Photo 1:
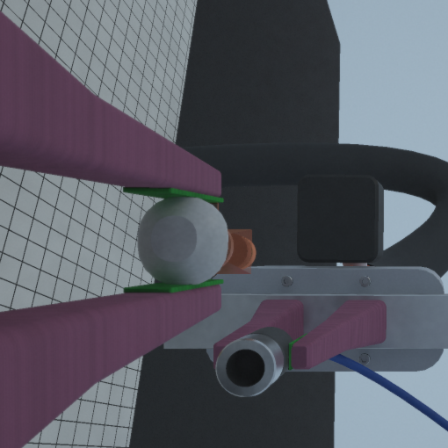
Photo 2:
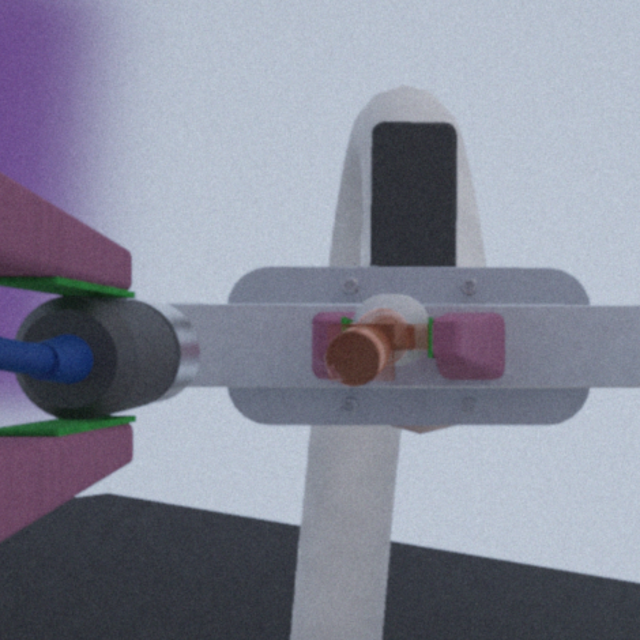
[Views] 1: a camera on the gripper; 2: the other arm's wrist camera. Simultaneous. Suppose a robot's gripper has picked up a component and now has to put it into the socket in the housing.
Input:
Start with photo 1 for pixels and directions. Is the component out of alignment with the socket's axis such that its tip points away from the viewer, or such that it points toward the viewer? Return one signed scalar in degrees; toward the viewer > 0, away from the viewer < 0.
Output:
-6

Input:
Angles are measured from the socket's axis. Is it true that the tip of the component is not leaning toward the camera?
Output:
Yes
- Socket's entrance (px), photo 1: (245, 368)
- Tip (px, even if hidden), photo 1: (238, 253)
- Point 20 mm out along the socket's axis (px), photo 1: (215, 387)
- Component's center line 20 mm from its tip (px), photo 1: (216, 248)
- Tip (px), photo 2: (352, 359)
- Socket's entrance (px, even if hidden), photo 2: (149, 351)
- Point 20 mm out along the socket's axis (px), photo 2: (195, 347)
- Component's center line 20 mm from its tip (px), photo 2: (374, 342)
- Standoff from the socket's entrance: 2.6 mm
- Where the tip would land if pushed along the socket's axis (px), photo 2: (349, 360)
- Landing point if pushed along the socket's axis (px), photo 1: (241, 253)
